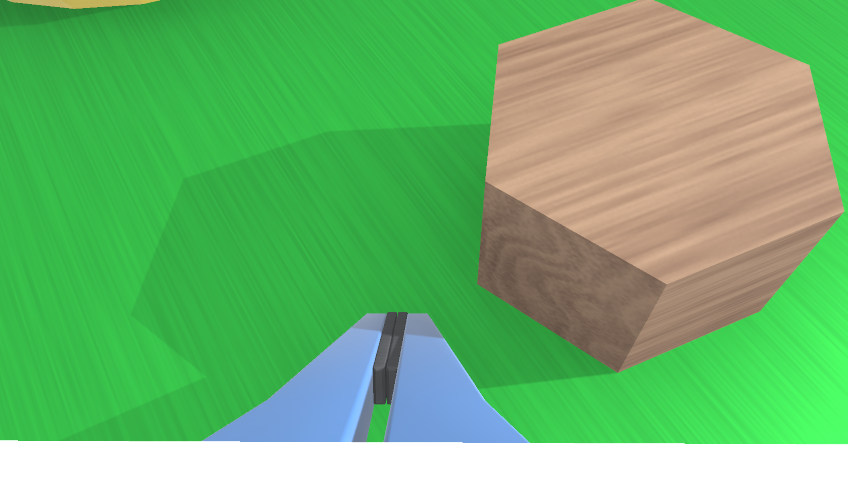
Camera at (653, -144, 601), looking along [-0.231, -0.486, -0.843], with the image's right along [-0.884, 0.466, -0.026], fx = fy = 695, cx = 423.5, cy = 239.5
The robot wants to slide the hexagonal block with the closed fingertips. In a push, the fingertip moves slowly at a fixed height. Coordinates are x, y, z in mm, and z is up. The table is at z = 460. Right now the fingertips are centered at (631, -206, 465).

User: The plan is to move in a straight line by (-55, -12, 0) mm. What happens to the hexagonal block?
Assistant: It slides, and turns clockwise by about 20° (seen from above).

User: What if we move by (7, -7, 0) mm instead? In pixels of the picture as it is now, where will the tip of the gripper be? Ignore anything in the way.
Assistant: (356, 316)
